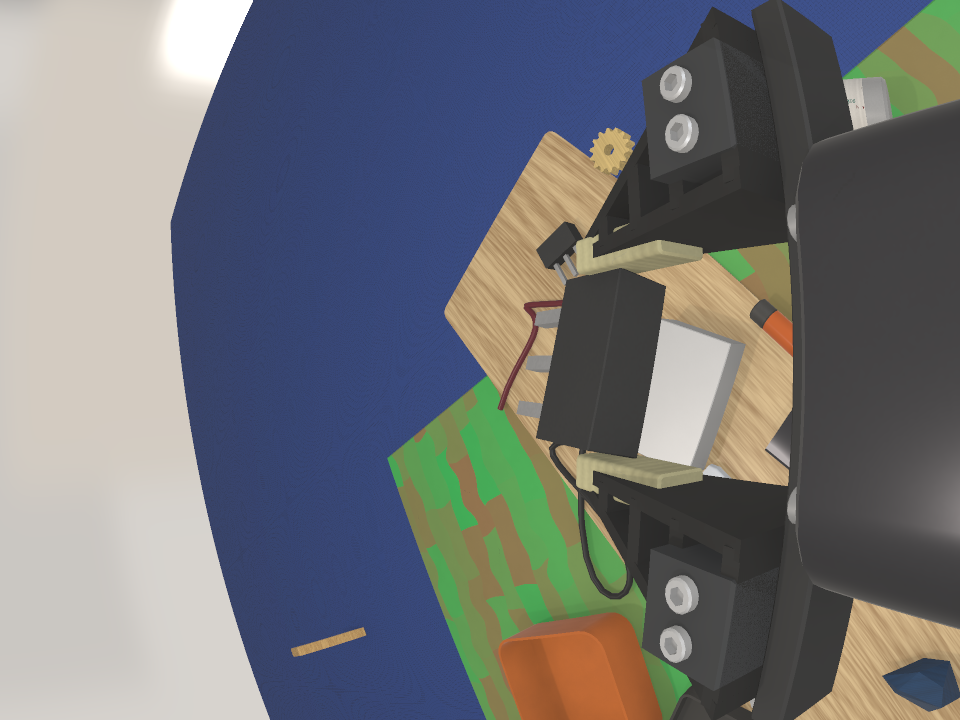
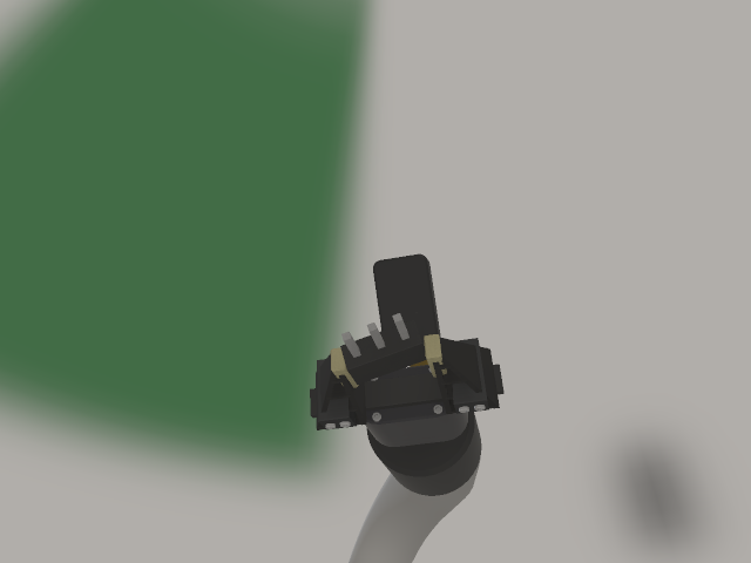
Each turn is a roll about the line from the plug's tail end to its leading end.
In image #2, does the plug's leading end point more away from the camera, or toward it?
toward
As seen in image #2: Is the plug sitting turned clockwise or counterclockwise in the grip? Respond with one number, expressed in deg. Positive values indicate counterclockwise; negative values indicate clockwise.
13
